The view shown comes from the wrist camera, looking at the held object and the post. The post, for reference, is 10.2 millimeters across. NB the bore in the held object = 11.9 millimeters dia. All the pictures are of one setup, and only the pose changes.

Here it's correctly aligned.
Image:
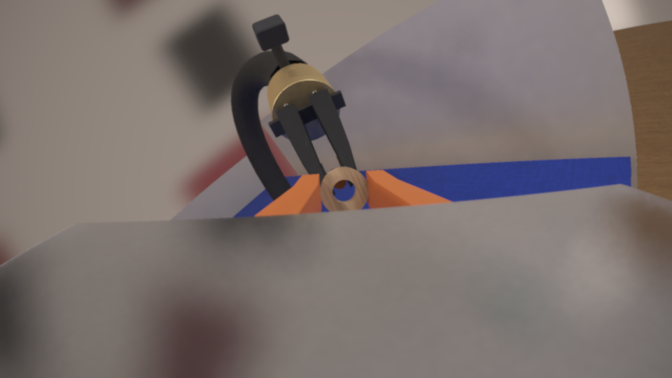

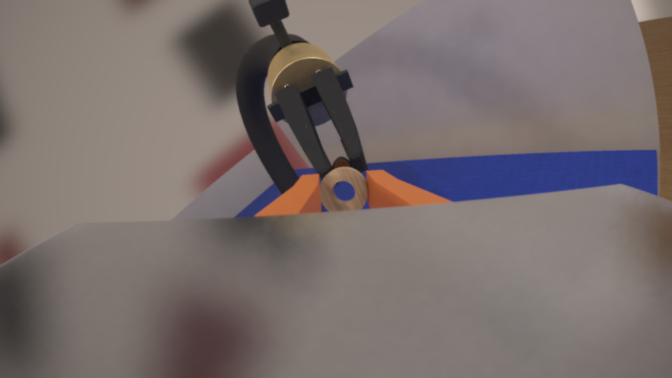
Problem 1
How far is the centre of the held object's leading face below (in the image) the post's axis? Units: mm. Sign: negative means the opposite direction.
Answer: 9.8
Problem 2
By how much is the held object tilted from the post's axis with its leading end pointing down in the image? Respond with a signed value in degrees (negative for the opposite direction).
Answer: -4
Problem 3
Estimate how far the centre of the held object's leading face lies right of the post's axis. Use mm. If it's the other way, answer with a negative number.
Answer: 1.4
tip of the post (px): [342, 168]
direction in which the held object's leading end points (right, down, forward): [0.15, -0.18, 0.97]
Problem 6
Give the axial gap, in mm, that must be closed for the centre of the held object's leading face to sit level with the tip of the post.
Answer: Hard to tell when looking along the axis: about 21 to 40 mm. A side view would help.

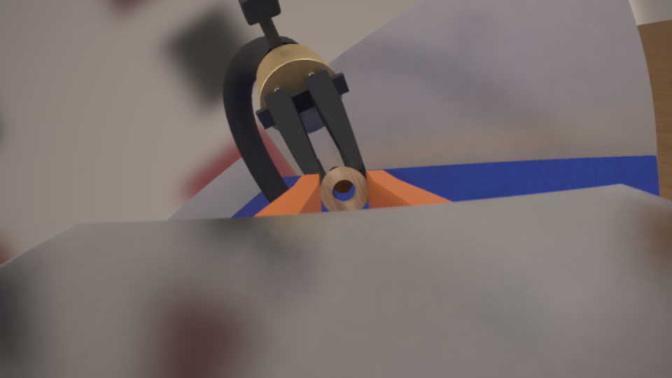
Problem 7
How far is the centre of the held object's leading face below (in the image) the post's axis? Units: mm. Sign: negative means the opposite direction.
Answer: 3.3
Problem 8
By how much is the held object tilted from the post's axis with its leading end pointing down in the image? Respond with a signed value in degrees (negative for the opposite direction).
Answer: 0
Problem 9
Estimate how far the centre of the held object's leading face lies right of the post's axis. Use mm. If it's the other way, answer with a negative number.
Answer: 0.5
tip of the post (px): [342, 183]
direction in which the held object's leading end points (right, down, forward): [-0.03, -0.09, 1.00]
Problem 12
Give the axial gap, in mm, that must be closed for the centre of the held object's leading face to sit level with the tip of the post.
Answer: Hard to tell when looking along the axis: about 0 to 14 mm. A side view would help.

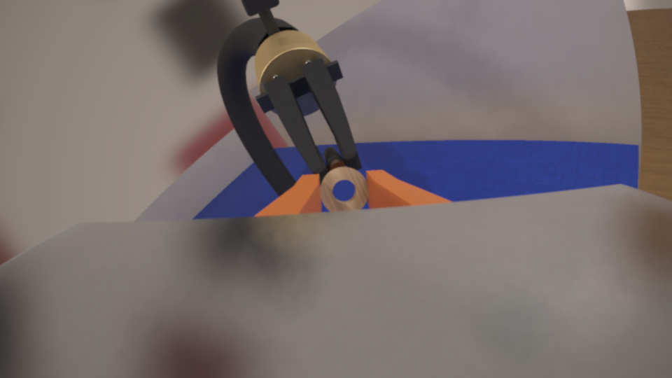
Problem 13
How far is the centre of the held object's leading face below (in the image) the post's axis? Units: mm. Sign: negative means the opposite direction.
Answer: 6.7
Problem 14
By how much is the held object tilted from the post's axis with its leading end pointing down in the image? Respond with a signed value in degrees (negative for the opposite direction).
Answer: 6
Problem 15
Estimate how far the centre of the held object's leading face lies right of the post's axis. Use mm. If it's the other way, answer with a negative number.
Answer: 0.6
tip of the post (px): [338, 170]
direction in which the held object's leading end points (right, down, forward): [-0.03, -0.09, 1.00]
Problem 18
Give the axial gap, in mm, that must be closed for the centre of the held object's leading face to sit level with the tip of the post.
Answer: Hard to tell when looking along the axis: about 23 to 42 mm. A side view would help.

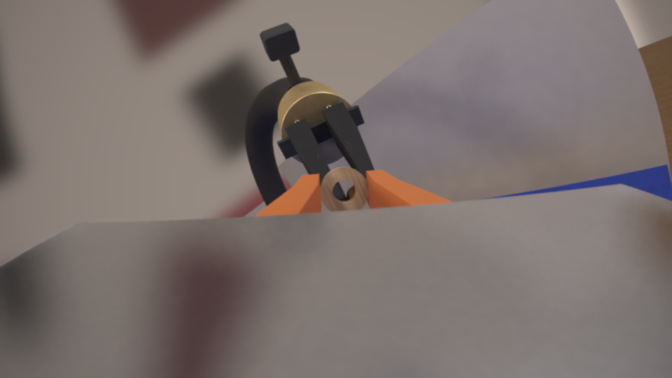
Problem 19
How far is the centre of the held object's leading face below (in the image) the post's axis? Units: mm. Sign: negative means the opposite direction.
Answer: -1.0
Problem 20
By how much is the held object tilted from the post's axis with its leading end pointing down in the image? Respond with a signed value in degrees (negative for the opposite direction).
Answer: -10
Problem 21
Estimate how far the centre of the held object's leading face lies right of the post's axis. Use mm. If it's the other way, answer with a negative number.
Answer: -7.9
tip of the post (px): [358, 193]
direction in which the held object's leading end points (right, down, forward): [-0.03, -0.09, 1.00]
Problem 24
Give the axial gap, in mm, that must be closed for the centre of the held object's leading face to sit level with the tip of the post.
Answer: Hard to tell when looking along the axis: about 9 to 26 mm. A side view would help.

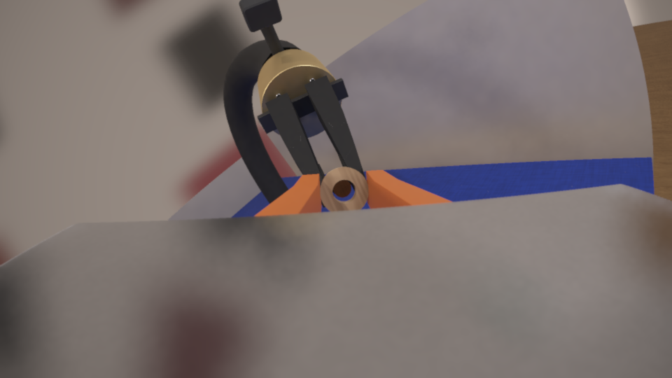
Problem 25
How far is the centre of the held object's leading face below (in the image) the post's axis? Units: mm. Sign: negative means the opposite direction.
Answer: 0.0
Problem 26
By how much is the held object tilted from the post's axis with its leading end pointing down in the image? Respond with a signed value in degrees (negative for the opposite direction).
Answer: 0
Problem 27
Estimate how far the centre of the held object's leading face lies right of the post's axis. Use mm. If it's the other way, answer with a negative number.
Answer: 0.2
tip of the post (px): [342, 188]
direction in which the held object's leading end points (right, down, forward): [-0.03, -0.09, 1.00]
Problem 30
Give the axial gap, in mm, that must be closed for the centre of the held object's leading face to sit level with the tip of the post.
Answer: Hard to tell when looking along the axis: about 6 to 23 mm. A side view would help.
